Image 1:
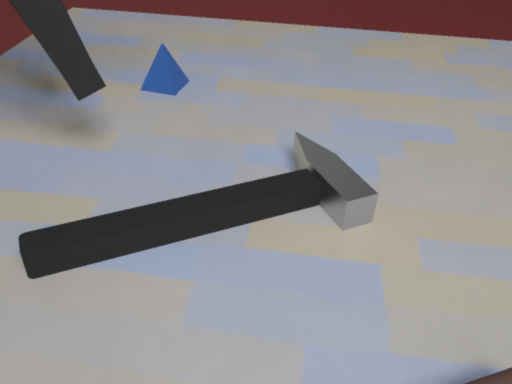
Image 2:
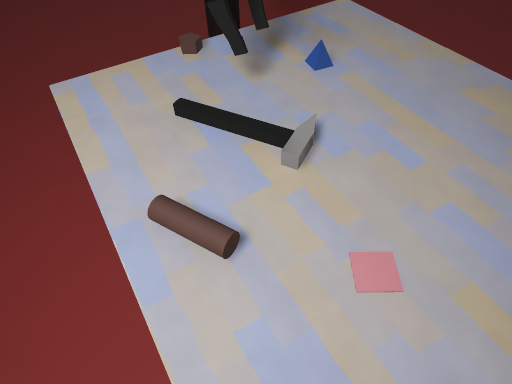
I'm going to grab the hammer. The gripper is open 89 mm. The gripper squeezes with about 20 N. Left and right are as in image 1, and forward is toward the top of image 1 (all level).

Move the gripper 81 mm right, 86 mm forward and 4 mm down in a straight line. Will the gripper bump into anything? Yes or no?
No
